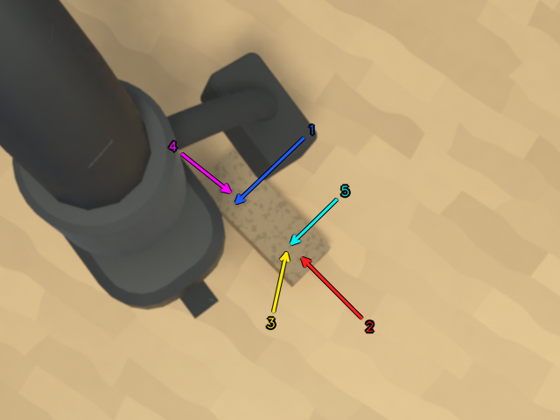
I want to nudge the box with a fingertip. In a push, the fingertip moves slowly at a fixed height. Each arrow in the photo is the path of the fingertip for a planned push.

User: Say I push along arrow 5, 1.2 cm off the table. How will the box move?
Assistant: It slides, and turns clockwise by about 20° (seen from above).
